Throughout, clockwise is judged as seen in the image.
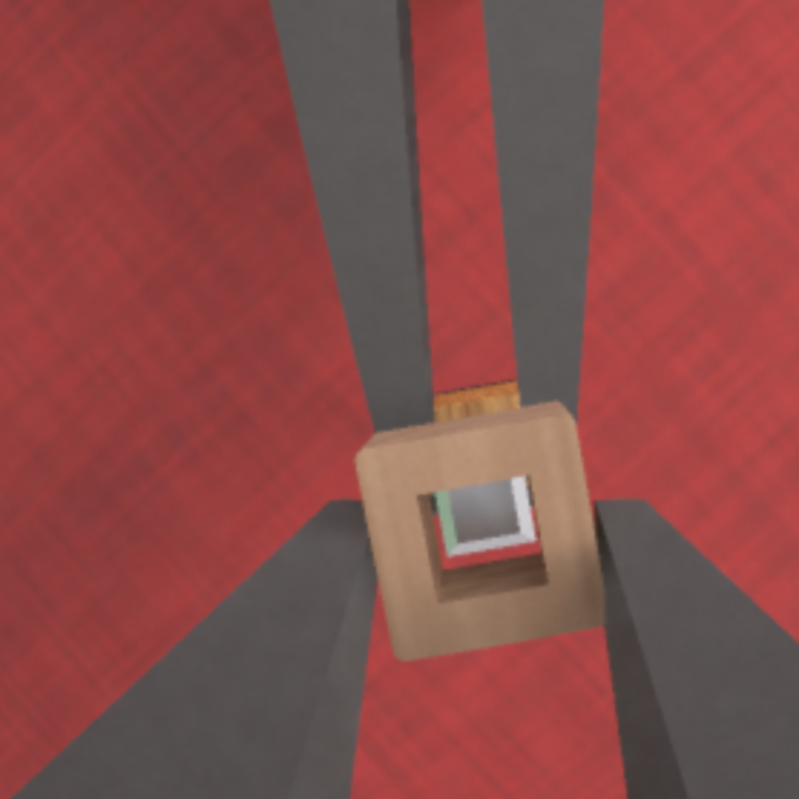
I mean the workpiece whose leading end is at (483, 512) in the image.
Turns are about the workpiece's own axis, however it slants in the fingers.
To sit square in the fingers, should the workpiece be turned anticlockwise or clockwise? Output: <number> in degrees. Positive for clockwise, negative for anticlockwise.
10

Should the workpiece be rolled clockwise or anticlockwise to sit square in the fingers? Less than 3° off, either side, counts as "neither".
clockwise
